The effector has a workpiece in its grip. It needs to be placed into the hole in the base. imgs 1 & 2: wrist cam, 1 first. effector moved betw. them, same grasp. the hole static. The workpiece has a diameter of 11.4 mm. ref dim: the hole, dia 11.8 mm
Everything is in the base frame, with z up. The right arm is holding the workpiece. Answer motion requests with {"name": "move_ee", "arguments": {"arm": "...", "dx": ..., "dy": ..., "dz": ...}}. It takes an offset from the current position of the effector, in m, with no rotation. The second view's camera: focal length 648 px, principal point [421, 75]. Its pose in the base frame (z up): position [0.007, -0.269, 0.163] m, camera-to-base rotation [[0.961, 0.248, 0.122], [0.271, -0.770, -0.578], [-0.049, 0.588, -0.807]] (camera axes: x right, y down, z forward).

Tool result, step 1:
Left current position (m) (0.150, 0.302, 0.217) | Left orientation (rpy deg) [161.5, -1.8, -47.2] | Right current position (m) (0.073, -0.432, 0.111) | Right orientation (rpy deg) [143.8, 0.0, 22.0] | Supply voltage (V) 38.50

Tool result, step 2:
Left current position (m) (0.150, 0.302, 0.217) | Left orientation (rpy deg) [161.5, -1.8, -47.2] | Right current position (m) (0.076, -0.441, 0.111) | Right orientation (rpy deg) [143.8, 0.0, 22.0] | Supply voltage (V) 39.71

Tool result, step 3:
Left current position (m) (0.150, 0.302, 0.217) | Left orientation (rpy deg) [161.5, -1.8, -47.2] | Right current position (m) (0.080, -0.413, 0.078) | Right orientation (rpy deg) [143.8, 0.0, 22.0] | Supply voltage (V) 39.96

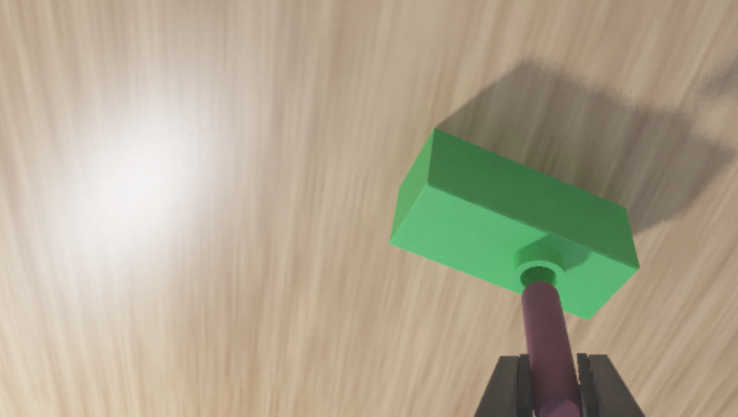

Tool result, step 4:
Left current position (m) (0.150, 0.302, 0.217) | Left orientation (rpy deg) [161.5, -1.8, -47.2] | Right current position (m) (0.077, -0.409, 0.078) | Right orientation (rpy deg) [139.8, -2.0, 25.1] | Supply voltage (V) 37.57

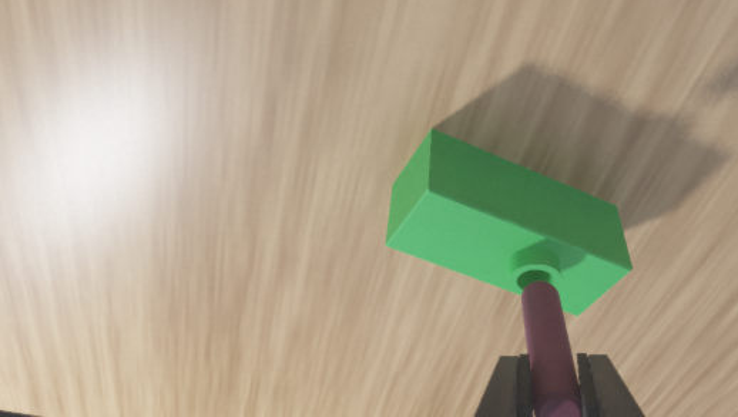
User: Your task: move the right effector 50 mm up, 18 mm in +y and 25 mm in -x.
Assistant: {"name": "move_ee", "arguments": {"arm": "right", "dx": -0.025, "dy": 0.018, "dz": 0.050}}
